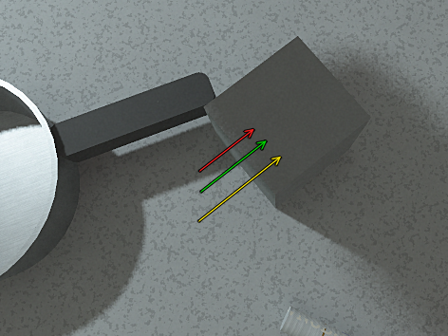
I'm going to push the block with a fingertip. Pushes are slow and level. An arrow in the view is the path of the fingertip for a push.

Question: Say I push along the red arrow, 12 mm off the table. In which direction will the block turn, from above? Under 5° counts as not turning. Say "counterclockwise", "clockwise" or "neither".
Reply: clockwise
